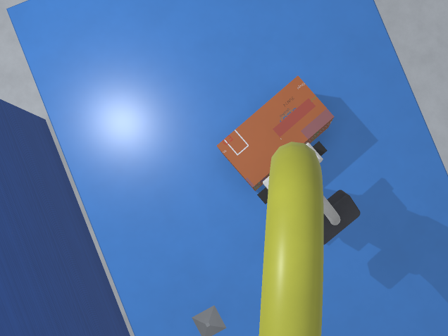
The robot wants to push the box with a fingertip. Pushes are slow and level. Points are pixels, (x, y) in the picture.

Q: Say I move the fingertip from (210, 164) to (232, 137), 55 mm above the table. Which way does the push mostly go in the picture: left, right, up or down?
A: up

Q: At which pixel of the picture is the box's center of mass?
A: (275, 136)

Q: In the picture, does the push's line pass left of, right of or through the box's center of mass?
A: Left of it

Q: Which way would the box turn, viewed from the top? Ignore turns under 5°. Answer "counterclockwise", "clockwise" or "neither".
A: clockwise
